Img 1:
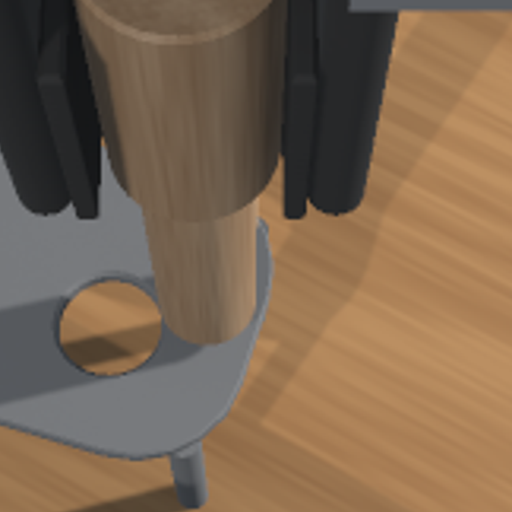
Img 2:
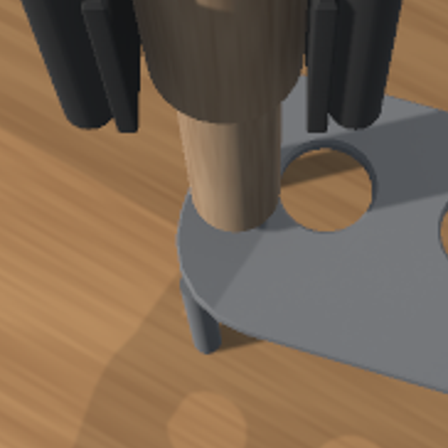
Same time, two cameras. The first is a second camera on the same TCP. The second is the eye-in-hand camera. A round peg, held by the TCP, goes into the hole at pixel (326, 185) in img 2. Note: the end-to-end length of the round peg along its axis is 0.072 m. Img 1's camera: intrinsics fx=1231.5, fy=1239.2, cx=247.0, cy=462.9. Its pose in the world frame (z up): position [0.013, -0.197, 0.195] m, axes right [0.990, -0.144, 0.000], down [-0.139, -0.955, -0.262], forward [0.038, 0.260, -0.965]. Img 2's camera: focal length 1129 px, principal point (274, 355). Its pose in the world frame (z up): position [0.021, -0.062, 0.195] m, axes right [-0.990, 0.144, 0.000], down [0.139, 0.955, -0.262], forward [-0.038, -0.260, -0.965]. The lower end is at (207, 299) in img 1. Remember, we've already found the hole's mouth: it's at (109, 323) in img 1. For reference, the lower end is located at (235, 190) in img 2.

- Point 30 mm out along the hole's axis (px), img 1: (81, 226)
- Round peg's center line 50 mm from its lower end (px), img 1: (190, 94)
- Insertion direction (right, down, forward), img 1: [0.00, 0.26, 0.96]
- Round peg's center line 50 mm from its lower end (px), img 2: (221, 8)
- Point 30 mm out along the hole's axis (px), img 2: (336, 90)
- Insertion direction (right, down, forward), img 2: [0.00, 0.26, 0.96]
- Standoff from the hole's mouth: 3.2 mm
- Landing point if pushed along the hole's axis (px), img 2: (236, 198)
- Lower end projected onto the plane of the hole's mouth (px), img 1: (208, 308)

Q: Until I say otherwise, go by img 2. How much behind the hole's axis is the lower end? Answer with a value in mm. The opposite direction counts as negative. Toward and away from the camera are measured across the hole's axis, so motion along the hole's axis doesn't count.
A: -2.4

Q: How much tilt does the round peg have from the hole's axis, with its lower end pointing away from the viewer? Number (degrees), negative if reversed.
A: +1

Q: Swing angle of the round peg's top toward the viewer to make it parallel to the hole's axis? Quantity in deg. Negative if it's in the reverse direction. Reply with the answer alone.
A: -1

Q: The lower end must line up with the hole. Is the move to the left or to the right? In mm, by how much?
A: Right, 13.7 mm

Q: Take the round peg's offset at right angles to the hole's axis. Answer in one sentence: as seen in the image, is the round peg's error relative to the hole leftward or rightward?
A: Its error is leftward.
